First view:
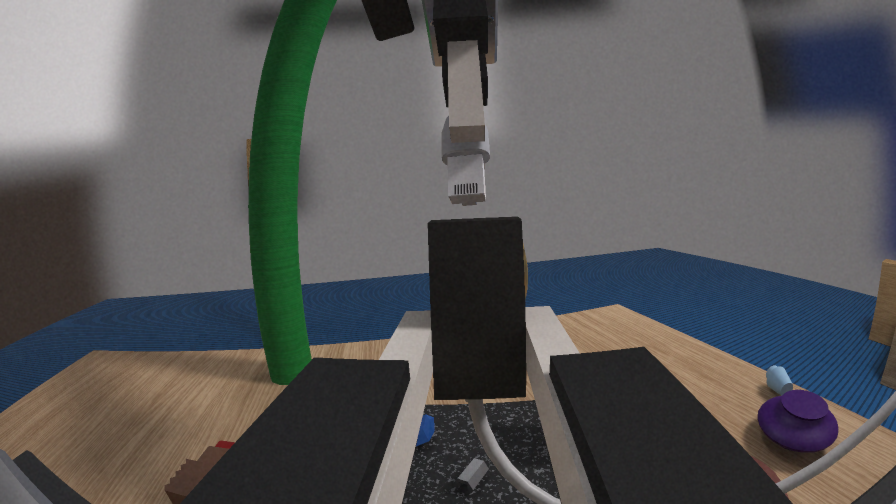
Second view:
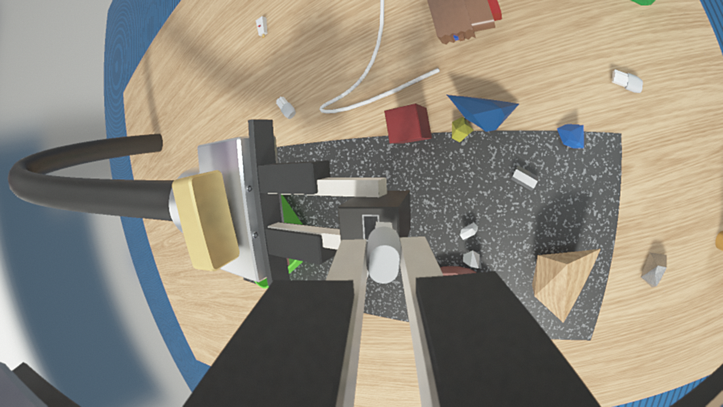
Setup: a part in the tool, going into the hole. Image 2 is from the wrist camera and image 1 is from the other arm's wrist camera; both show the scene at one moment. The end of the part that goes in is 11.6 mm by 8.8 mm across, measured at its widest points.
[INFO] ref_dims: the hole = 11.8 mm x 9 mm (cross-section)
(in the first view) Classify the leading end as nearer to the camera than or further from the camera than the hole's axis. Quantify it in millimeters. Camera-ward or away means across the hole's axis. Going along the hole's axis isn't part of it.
7.6 mm further

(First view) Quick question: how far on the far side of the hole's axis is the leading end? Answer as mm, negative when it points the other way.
+7.6

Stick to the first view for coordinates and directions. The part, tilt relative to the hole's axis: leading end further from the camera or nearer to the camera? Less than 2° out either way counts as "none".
Nearer

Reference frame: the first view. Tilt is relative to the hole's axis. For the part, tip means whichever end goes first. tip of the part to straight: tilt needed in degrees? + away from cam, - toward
+12°

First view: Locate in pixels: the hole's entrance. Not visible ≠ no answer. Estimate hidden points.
(468, 226)

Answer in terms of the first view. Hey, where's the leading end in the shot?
(467, 199)

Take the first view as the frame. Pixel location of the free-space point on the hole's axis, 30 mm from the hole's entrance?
(463, 133)

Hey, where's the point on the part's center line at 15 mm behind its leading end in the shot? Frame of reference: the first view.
(466, 159)

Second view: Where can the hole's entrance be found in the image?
(371, 228)

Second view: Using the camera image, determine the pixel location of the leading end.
(382, 235)

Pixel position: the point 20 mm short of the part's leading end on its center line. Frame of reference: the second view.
(383, 251)

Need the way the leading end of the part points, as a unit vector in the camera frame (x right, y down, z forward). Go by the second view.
[0.06, -0.20, 0.98]

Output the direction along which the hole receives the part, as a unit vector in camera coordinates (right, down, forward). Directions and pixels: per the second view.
[0.27, -0.20, 0.94]

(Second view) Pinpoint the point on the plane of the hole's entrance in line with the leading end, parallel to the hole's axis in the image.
(387, 228)

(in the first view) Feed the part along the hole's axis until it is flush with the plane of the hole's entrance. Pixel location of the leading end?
(468, 229)
